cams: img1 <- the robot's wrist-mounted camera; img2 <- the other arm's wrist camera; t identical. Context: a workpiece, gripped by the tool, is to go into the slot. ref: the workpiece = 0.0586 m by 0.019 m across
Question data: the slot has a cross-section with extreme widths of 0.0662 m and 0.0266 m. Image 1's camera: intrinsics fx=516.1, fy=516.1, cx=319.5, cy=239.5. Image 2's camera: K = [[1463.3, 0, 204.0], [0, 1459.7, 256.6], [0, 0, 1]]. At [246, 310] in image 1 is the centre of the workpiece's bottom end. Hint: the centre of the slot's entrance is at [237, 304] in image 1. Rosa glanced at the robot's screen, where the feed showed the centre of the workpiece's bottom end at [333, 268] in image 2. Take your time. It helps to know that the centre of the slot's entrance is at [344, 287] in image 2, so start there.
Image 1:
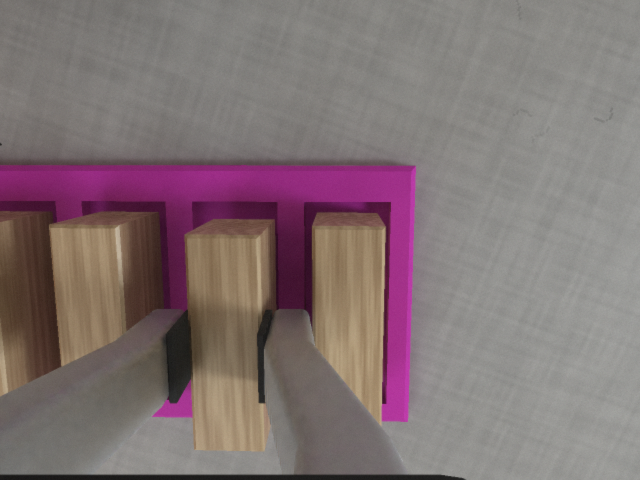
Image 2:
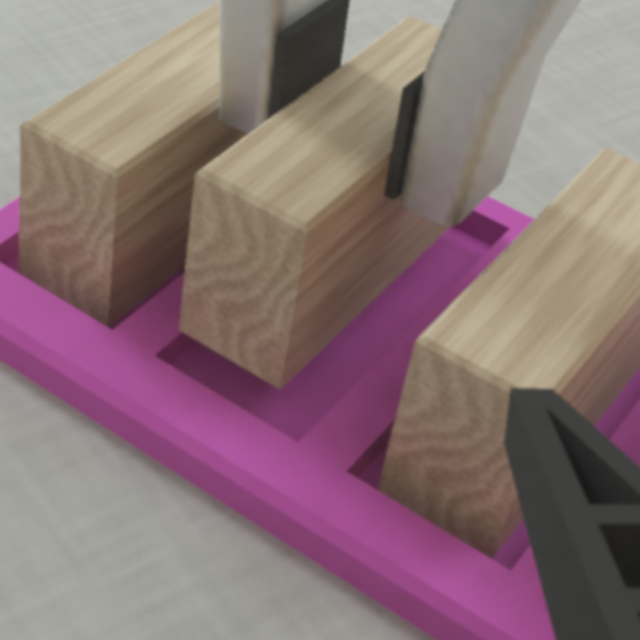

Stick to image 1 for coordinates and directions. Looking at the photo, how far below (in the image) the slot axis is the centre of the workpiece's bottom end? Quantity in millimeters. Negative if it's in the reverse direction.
1.4
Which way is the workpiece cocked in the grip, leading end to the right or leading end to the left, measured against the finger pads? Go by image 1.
Right
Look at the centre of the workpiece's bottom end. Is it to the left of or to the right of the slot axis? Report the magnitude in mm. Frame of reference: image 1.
Right, 3.3 mm
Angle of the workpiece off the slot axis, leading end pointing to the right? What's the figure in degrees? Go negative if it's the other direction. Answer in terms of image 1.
-0.1
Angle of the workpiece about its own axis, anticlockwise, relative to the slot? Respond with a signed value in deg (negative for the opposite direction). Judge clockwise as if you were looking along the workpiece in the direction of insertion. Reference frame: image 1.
0.0
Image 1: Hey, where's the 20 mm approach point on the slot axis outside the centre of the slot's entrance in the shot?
[223, 325]
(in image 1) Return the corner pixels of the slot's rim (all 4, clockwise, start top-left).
[191, 201], [277, 201], [280, 402], [200, 400]
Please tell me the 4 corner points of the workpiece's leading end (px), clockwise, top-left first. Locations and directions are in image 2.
[186, 333], [379, 169], [463, 211], [278, 387]
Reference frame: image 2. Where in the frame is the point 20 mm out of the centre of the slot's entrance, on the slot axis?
[363, 191]
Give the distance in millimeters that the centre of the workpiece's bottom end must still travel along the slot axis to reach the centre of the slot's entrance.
1.3 mm
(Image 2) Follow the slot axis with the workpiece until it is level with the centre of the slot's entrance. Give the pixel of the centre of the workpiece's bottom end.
[331, 274]
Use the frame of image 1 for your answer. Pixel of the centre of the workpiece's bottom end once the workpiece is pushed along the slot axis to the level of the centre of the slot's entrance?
[247, 309]
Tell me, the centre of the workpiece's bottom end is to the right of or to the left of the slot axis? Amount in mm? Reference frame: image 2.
Left, 2.4 mm
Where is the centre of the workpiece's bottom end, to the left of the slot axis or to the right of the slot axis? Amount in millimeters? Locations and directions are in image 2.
Left, 2.4 mm
